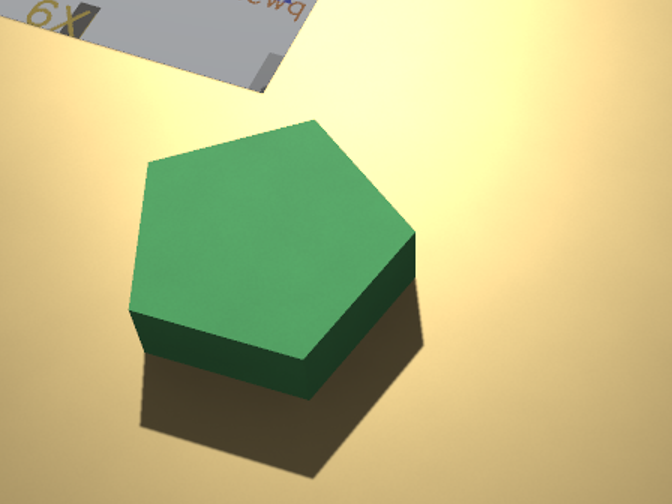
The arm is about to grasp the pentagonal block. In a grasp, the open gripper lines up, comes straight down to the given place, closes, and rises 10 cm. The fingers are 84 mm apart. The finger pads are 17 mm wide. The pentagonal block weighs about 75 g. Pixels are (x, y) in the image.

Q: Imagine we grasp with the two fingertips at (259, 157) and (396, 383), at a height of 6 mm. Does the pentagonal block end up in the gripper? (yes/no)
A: yes
